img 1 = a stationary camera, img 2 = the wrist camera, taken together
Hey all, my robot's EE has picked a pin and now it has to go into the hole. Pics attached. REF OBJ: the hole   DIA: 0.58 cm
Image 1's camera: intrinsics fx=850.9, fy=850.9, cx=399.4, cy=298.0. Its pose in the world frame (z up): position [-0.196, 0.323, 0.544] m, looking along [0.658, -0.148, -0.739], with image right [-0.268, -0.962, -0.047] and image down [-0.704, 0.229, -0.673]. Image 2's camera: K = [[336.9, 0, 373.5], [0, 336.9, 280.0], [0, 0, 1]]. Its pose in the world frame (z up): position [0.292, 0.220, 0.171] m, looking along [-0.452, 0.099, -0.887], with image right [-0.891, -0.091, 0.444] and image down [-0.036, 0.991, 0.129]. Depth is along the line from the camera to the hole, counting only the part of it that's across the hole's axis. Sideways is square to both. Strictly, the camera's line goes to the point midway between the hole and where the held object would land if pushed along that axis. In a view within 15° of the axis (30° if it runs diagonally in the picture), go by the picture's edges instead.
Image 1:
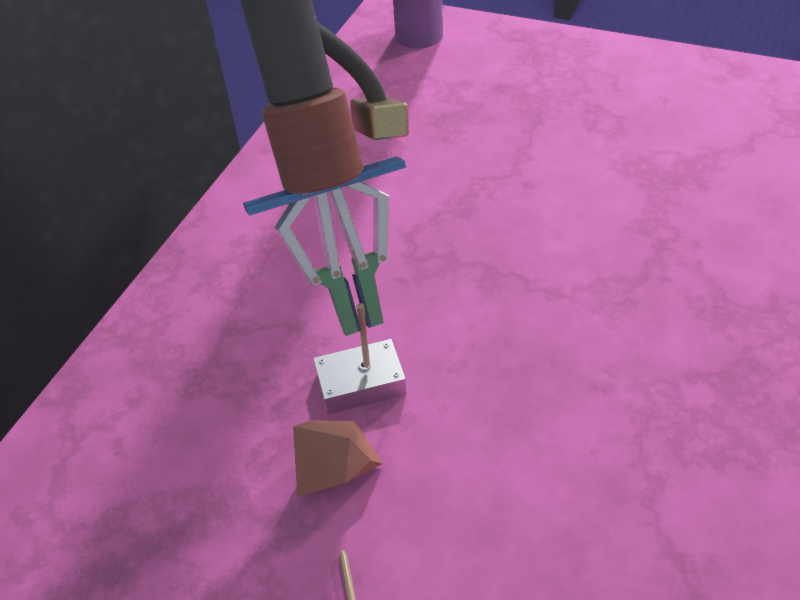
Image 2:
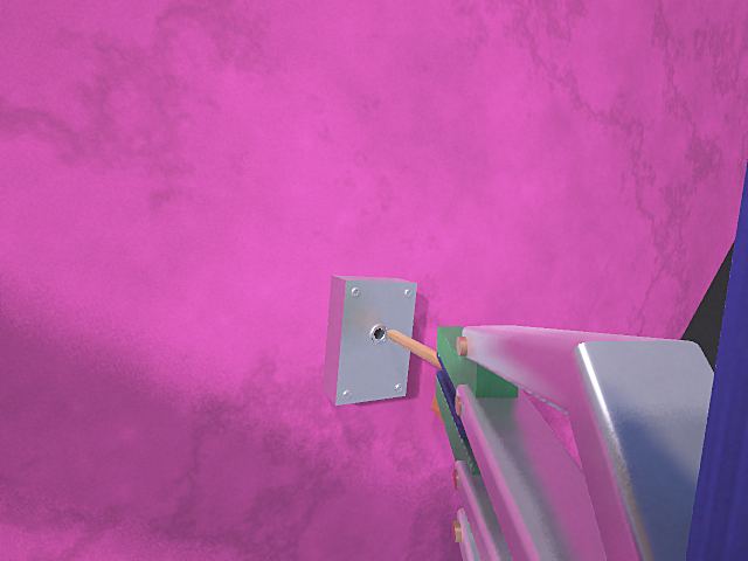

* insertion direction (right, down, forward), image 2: [-0.44, -0.13, 0.89]
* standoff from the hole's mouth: 2 mm
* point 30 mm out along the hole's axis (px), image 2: (411, 352)
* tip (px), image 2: (389, 332)
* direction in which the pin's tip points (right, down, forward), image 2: [-0.43, -0.12, 0.89]
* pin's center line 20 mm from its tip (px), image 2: (409, 344)
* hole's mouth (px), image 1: (364, 364)
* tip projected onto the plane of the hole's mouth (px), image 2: (387, 331)
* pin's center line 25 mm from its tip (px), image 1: (364, 345)
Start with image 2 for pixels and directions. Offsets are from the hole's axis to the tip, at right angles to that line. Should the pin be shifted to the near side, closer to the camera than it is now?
Yes
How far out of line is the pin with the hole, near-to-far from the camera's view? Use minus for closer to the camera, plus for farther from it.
+3 mm
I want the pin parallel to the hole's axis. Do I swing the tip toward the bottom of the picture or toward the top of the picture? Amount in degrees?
0°
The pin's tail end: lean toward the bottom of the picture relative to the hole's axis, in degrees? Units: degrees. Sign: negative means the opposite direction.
0
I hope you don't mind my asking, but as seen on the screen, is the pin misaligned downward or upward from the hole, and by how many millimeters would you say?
Upward, 3 mm
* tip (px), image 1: (367, 366)
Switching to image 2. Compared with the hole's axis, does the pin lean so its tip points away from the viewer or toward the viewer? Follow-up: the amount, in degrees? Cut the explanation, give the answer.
1° away
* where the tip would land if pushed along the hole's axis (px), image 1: (367, 368)
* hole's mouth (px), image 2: (379, 334)
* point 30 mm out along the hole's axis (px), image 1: (361, 339)
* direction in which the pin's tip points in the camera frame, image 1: [0.04, 0.69, 0.73]
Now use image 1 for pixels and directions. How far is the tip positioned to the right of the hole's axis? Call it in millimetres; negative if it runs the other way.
2
